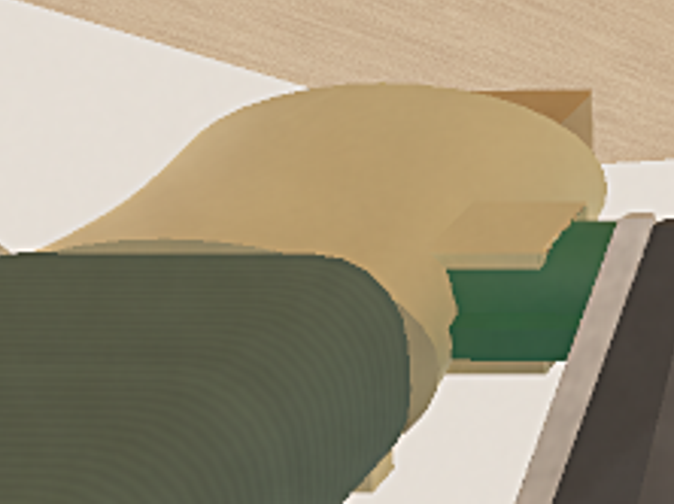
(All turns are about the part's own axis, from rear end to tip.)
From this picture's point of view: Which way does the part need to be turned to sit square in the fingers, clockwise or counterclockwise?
Clockwise
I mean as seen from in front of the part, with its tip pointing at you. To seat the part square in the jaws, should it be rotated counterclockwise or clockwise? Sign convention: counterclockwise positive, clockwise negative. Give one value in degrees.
2
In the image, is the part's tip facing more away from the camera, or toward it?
Away
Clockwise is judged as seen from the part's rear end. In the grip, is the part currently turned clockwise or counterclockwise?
Counterclockwise
